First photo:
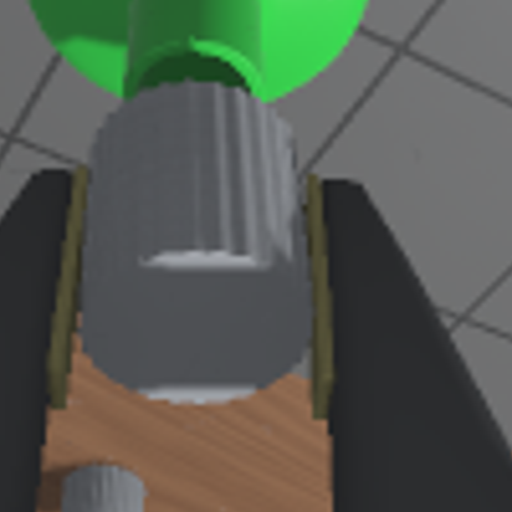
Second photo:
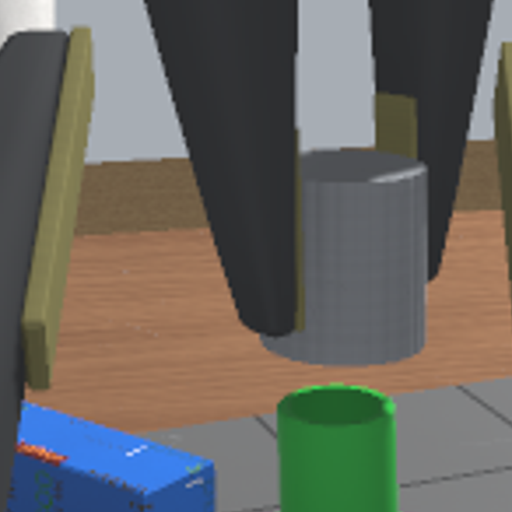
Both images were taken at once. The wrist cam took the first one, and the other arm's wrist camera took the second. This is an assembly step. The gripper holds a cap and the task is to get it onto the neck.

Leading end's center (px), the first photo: (193, 161)
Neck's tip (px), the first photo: (193, 99)
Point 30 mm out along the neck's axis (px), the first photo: (185, 297)
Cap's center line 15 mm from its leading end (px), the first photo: (195, 263)
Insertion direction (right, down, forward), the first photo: [0.08, -0.62, 0.78]
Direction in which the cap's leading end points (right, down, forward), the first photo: [0.04, -0.63, 0.78]
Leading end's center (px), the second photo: (342, 340)
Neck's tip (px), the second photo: (335, 404)
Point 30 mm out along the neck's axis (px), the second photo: (328, 187)
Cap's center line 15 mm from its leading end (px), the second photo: (342, 231)
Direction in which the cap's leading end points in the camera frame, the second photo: [0.01, 1.00, 0.07]
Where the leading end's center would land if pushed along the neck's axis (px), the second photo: (343, 406)
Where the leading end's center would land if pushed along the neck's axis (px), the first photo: (194, 108)
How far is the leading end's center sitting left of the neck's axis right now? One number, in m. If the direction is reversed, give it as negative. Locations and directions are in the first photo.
-0.0002
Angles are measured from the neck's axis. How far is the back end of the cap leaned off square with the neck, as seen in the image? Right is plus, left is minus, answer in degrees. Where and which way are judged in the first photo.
2.3°
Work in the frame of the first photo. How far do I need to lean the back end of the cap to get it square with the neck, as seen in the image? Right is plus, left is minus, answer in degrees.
-2.3°
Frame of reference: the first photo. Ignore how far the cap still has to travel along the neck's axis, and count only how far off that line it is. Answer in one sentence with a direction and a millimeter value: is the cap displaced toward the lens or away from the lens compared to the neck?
It is displaced 1.3 mm away from the lens.
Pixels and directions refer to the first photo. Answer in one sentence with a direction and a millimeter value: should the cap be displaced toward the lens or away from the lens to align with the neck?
It should be displaced 1.3 mm toward the lens.
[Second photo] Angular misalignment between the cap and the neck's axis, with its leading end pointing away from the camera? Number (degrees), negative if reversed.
-1.5
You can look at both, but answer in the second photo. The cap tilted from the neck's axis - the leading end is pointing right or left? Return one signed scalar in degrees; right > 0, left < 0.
-1.8
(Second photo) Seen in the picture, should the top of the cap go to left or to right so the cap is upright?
left
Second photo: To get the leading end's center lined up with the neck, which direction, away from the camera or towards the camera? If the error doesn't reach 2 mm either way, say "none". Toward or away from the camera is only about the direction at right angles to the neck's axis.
none
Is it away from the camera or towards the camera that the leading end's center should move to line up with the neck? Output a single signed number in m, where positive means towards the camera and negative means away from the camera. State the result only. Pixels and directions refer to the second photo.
-0.0007
